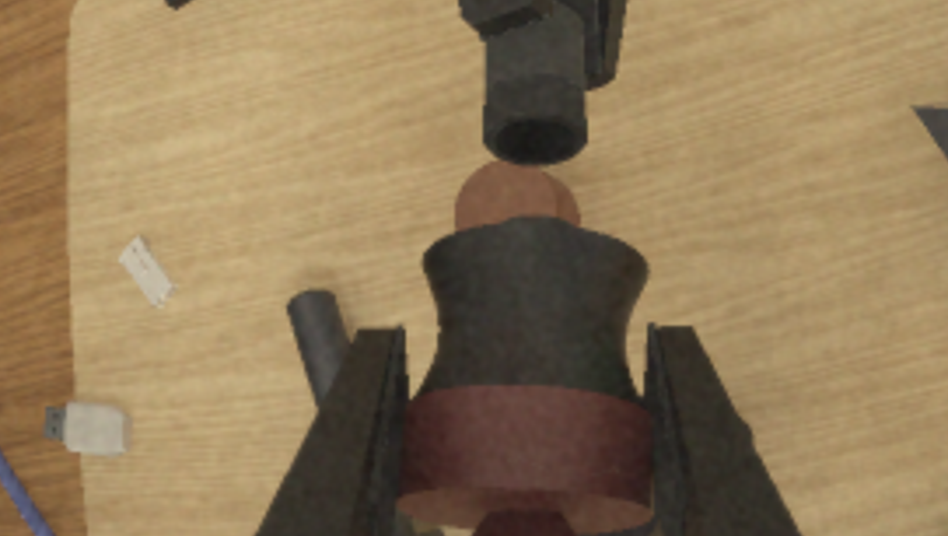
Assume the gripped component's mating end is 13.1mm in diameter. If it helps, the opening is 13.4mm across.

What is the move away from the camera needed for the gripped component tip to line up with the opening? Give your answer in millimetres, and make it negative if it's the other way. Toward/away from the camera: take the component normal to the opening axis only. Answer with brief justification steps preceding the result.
Leading end at x=537, y=233, opening at x=535, y=141
Gap along the axis ≈ 21.8 mm
Pushed straight in, it lands at x=536, y=110
Its miss has a component of 30.8 px closer to the camera
Scale that way ≈ 3.33 px/mm
Offset = 30.8 / 3.33 = 9.2 mm
=> 9.2
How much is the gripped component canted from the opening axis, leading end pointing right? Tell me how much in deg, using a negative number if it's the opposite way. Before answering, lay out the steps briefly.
Leading end at x=537, y=233
30 mm back along its center line: x=528, y=429
If it were straight, that would be at x=538, y=428
The difference has a component of 10.9 px left
At about 7.51 px/mm, that's 10.9 / 7.51 = 1.5 mm
Its back end leans asin(1.5 / 30) = 3° that way, so its leading end points right
=> 3
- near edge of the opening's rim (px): x=535, y=119
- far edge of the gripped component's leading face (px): x=537, y=251
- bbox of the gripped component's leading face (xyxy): [494, 214, 579, 251]
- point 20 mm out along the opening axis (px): x=536, y=250
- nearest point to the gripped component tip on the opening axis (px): x=536, y=260
